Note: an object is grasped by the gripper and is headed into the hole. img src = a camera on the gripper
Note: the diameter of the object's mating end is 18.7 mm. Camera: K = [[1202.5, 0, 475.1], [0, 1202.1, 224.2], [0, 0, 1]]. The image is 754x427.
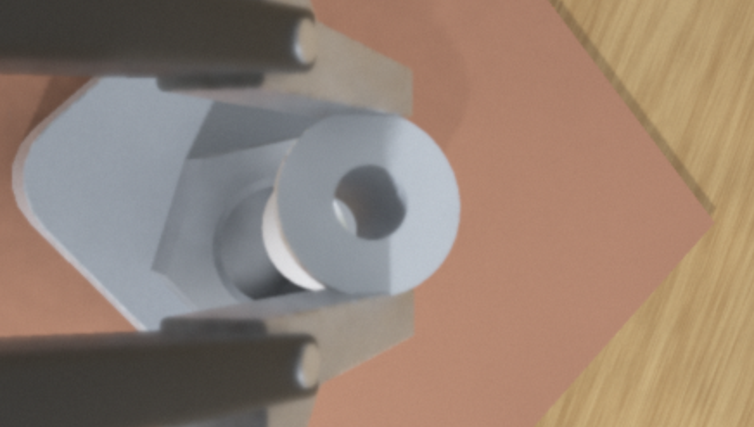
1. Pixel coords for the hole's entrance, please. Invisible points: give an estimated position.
[282, 246]
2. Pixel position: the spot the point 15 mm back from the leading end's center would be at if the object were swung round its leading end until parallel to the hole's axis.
[357, 234]
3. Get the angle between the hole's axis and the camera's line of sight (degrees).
17
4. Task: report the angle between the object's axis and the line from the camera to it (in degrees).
17
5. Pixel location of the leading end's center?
[323, 228]
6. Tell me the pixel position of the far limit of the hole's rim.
[338, 257]
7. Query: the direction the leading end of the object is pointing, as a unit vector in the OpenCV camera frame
[-0.37, 0.15, 0.92]
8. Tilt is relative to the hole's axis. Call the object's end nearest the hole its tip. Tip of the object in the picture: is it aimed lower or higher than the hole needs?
lower
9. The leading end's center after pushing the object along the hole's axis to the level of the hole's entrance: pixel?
[286, 222]
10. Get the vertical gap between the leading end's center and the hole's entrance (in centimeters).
2.0
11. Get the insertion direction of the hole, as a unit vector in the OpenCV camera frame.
[-0.43, -0.05, 0.90]
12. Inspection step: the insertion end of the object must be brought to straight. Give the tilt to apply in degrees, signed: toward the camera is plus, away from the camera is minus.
5°
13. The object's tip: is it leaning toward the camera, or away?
away
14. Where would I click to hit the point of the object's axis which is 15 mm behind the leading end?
[351, 213]
